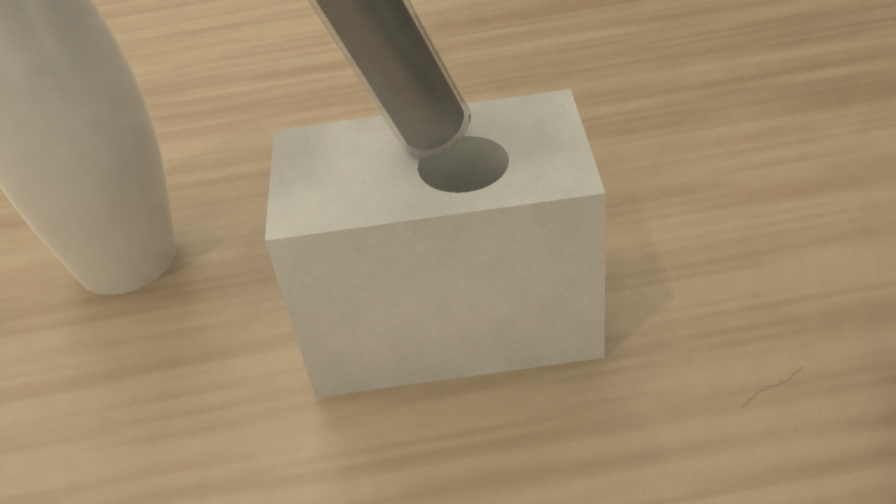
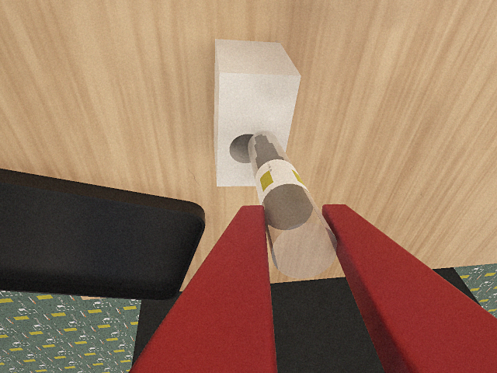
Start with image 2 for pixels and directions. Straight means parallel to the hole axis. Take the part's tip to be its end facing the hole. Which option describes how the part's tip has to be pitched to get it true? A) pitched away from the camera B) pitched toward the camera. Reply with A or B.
B

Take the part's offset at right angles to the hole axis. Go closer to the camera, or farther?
Farther.

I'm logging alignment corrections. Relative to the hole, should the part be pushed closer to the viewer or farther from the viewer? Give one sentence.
It should be pushed farther from the viewer.

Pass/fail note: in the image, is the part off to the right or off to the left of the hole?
Off to the right

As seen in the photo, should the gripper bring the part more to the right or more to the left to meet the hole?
It should bring it more to the left.

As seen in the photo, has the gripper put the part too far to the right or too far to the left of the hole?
It has put it too far to the right.
